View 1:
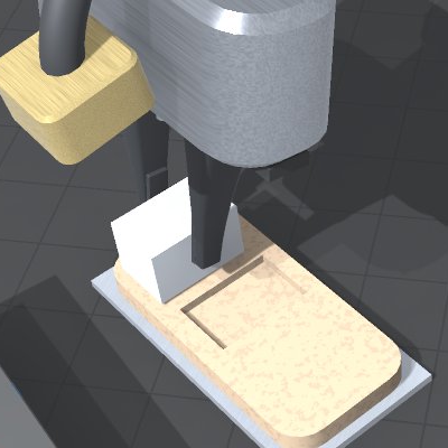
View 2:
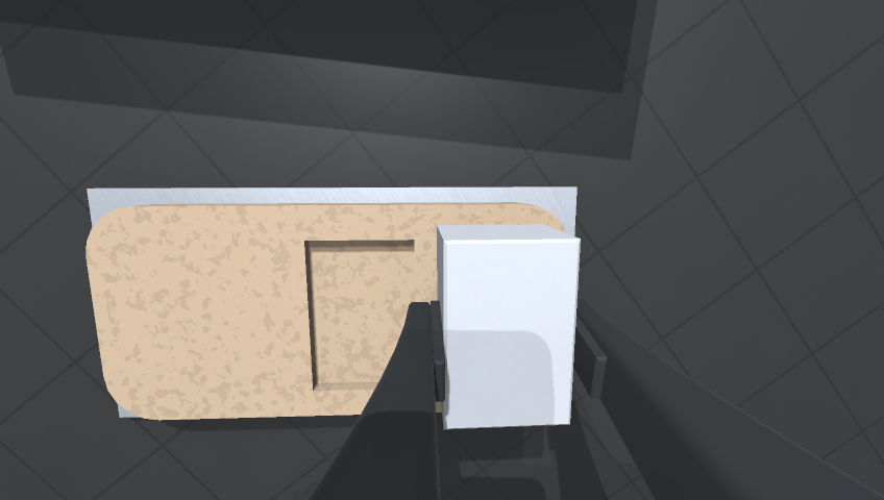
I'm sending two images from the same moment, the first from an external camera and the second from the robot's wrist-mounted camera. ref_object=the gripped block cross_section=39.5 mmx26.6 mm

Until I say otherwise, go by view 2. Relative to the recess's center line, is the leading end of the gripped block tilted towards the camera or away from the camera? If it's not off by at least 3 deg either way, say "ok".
ok

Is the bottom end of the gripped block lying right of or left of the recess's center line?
Right

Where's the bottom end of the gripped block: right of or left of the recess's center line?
Right

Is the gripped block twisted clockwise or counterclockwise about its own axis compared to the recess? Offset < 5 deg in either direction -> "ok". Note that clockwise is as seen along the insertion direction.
ok

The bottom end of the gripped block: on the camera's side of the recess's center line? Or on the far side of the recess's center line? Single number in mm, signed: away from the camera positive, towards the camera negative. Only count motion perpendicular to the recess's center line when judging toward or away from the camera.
-3.6
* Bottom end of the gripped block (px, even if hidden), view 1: (183, 260)
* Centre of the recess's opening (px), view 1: (243, 300)
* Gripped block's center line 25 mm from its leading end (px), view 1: (173, 214)
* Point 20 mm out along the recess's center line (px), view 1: (237, 264)
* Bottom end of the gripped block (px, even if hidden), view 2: (488, 300)
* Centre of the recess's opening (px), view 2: (362, 317)
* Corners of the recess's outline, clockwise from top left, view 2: (304, 240), (414, 239), (416, 388), (312, 390)
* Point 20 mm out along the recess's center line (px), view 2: (349, 348)
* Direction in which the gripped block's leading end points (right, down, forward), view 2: [-0.06, -0.18, 0.98]
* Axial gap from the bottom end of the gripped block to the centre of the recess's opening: 0.5 mm
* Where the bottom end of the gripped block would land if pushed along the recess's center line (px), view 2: (488, 299)
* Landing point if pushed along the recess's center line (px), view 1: (184, 261)
